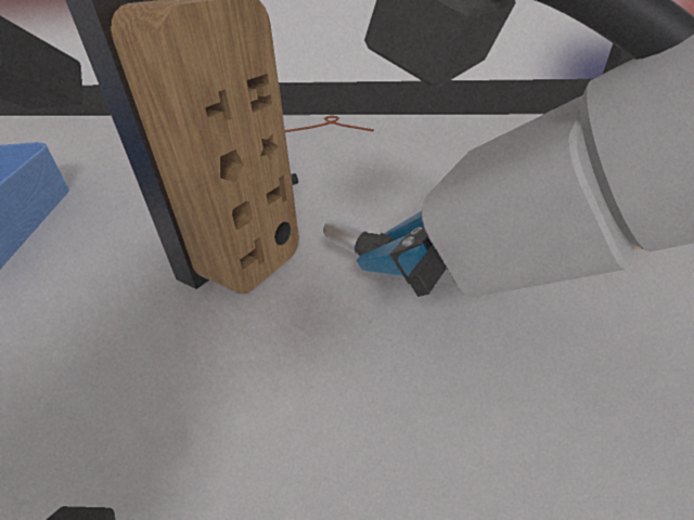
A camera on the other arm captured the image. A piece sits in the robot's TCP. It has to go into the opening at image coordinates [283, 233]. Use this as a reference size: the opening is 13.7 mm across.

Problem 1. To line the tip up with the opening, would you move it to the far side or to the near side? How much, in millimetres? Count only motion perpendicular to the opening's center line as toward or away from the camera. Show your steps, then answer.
Tip at (328, 227), opening at (283, 233)
Gap along the axis ≈ 23.1 mm
Pushed straight in, it lands at (296, 216)
Its miss has a component of 7.3 px to the far side
Scale that way ≈ 1.01 px/mm
Offset = 7.3 / 1.01 = 7.2 mm
Answer: 7.2 mm to the near side

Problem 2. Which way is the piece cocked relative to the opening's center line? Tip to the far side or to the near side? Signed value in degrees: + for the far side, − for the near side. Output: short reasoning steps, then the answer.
If it were straight, the piece would be seen about 59° from end-on
It's seen about 59° from end-on
Its tail end leans 59 - 59 = 0°
Answer: 0

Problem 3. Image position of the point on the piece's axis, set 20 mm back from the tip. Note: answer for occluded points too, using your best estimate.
(356, 240)

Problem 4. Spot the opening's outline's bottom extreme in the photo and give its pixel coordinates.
(279, 244)

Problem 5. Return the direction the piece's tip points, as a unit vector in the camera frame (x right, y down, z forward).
[-0.80, -0.41, 0.44]

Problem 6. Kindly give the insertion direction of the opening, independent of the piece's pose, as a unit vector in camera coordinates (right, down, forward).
[-0.84, -0.30, 0.45]
